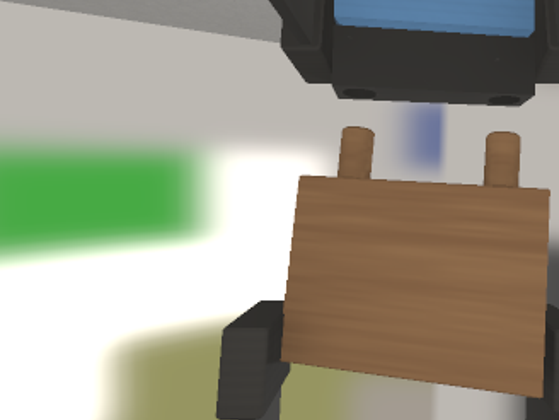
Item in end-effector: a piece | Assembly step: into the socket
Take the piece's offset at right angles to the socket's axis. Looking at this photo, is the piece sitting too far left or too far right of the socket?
It's sitting too far left.

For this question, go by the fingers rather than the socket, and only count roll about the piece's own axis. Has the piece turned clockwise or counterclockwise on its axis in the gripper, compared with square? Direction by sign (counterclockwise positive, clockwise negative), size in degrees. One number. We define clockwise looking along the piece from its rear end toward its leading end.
16

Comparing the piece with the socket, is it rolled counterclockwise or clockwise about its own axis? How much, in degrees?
counterclockwise, 16 degrees

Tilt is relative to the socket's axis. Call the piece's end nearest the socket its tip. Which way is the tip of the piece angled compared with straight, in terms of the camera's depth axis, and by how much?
Away from the camera, 3°

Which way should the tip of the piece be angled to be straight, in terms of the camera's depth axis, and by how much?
Toward the camera, 3°

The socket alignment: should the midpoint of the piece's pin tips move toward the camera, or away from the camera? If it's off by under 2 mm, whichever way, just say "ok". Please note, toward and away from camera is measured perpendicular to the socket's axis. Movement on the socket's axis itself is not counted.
ok
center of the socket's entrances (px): (433, 97)
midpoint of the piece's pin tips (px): (428, 132)
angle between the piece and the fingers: 4 degrees
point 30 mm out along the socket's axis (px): (431, 220)
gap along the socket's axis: 9 mm
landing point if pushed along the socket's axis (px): (429, 96)
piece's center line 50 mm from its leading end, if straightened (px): (425, 345)
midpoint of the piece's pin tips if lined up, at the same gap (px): (432, 132)
